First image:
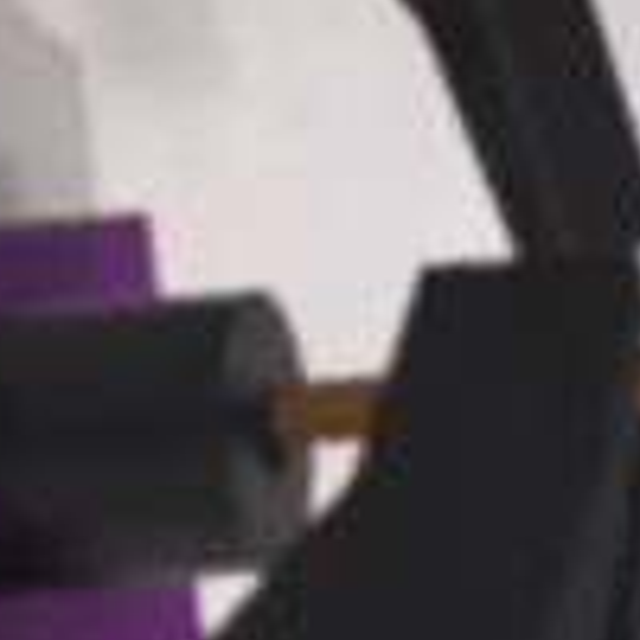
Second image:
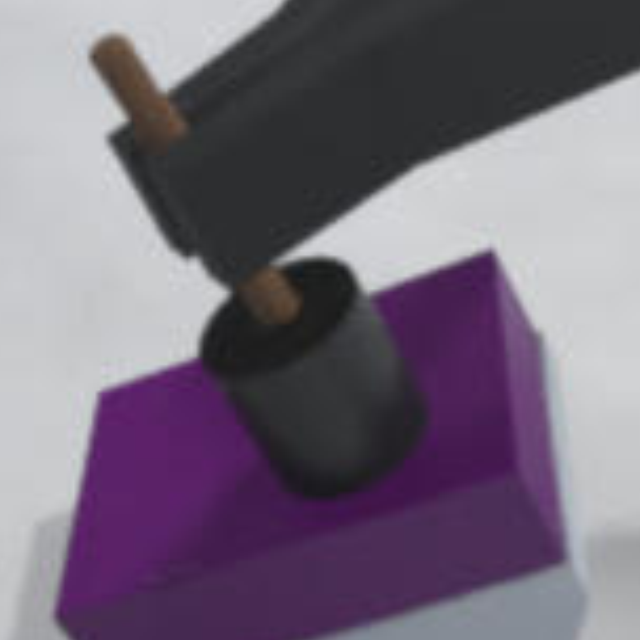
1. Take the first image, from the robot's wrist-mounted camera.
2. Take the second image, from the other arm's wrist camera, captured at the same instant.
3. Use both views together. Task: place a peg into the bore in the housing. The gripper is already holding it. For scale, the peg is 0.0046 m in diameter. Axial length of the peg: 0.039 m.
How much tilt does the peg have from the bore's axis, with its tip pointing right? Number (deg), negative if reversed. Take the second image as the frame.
2
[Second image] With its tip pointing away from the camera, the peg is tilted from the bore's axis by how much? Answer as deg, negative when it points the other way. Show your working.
If it were straight, the peg would be seen about 58° from end-on
It's seen about 57° from end-on
Its rear end leans 58 - 57 = 1° towards the camera, so its tip points away from the camera
Final answer: 1
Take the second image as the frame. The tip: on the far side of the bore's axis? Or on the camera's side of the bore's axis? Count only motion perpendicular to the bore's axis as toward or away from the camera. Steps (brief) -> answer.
The second image: tip at (283, 316), bore at (276, 315)
The first image: tip at (269, 417), bore at (272, 430)
Let g be the gap along the axis, d the offset away from the second image's camera, and s the offset to the right in the second image
s ≈ 0.6 mm
In the second image it looks -0.5 mm out along the axis: 0.85 g + 0.53 d = -0.5
In the first image it looks -0.9 mm across the axis (down is positive): 0.89 d + 0.46 s = -0.9
Solving: g = 0.2 mm, d = -1.3 mm
Final answer: camera's side
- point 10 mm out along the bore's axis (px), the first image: (416, 418)
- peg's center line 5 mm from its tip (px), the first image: (342, 410)
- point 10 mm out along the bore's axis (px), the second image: (235, 248)
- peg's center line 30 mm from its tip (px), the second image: (147, 108)
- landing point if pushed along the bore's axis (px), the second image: (284, 318)
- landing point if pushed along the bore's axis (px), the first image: (266, 417)
